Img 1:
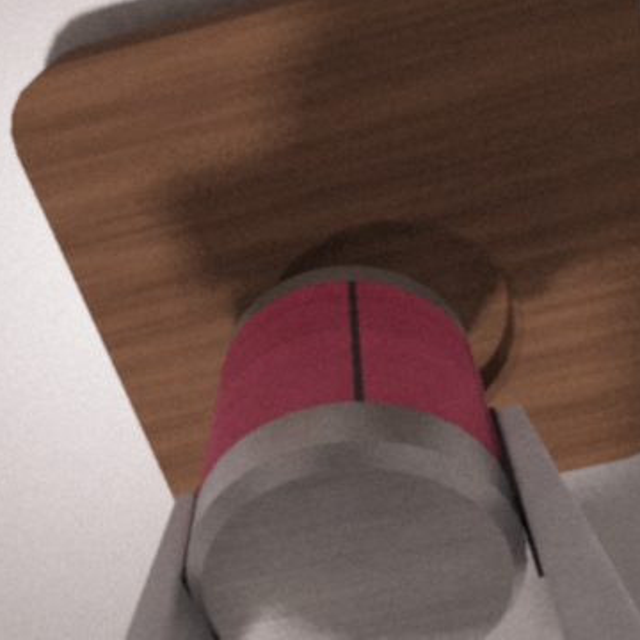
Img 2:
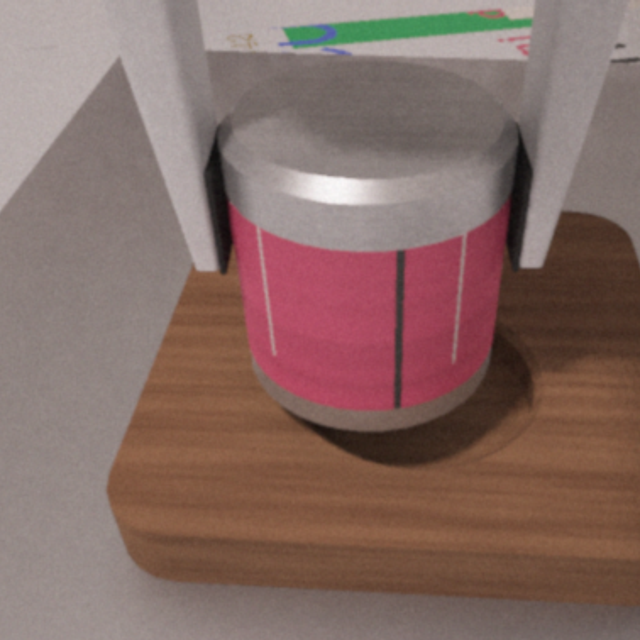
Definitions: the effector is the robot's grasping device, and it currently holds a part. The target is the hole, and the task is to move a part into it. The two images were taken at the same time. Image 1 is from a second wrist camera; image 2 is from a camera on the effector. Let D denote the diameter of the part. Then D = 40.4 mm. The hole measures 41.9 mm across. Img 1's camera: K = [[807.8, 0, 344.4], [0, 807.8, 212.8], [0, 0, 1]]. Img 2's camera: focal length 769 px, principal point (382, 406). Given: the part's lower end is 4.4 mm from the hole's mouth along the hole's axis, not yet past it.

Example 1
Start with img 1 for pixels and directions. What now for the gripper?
Shift the part 8 mm right and 1 mm towards the camera. Then slide it straight in.
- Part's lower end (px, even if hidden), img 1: (348, 367)
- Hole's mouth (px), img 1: (392, 339)
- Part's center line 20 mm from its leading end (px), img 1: (352, 452)
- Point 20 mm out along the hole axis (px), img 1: (404, 417)
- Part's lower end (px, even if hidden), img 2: (370, 353)
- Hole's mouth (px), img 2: (415, 373)
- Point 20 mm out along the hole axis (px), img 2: (421, 279)
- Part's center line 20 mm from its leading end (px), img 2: (369, 255)
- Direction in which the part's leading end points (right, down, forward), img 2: [0.00, 0.71, 0.70]
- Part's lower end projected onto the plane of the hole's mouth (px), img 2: (370, 372)
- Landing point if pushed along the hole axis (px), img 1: (347, 351)
